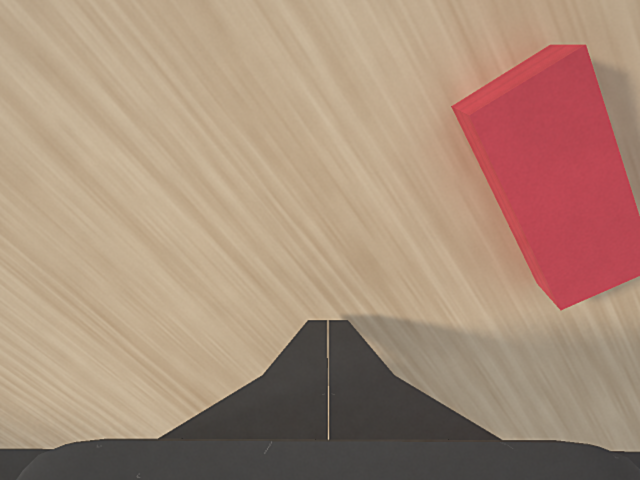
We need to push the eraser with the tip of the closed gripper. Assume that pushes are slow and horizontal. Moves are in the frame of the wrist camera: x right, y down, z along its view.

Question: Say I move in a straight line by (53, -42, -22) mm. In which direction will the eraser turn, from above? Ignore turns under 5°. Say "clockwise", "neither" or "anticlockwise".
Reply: clockwise

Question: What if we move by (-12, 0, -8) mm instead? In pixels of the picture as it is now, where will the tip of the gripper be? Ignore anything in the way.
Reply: (278, 332)

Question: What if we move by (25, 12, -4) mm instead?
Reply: (425, 376)
